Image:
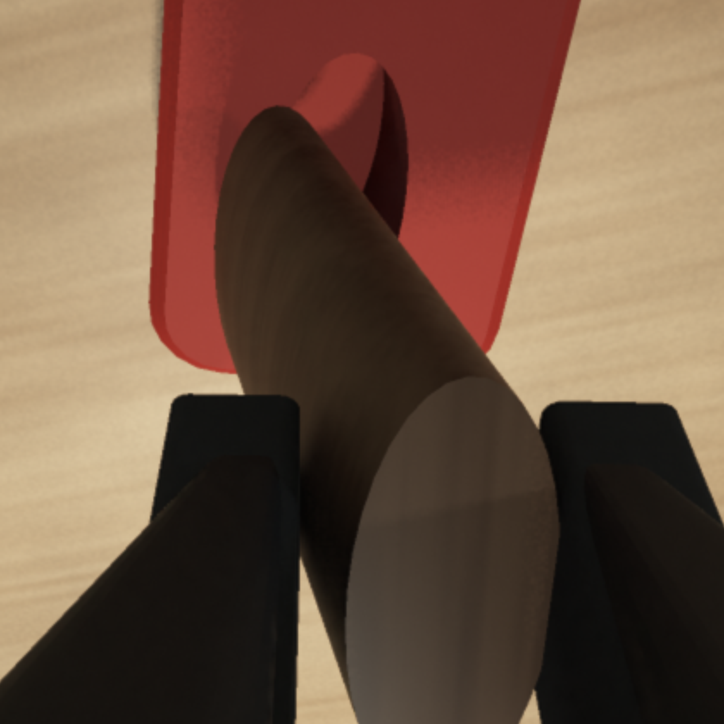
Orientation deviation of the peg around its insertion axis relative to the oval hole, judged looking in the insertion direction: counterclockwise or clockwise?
counterclockwise
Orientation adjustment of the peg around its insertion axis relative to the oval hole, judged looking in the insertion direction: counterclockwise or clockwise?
clockwise
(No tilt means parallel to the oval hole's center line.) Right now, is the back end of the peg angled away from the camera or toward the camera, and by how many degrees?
Toward the camera, 4 degrees
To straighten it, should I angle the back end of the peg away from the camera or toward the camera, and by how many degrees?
Away from the camera, 4 degrees
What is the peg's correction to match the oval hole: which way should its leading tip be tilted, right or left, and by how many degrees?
Right, 11 degrees
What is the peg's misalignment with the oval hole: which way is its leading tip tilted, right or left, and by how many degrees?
Left, 11 degrees
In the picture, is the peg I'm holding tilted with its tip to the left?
Yes
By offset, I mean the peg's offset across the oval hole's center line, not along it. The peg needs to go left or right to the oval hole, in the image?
Right
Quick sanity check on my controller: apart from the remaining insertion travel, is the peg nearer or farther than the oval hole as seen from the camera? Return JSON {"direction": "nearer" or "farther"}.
{"direction": "farther"}
